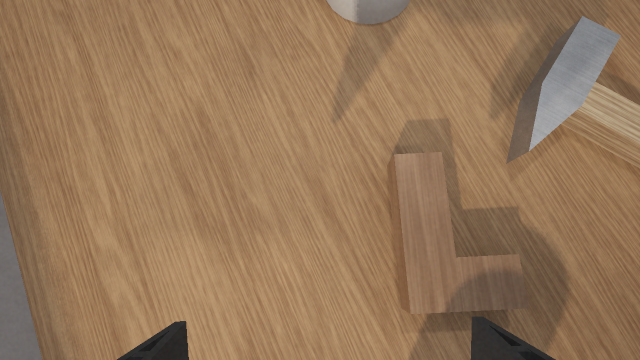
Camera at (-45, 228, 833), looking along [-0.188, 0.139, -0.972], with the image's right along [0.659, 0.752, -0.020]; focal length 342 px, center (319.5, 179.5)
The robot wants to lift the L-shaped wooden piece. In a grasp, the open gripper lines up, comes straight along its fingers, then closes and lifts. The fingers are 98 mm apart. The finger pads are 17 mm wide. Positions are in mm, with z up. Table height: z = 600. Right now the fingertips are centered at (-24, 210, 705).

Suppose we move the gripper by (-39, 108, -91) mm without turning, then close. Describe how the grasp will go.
It's held firmly, and lifts cleanly.

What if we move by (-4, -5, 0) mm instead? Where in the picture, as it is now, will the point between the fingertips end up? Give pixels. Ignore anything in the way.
(309, 343)

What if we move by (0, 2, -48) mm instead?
(331, 315)

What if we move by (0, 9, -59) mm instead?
(340, 304)
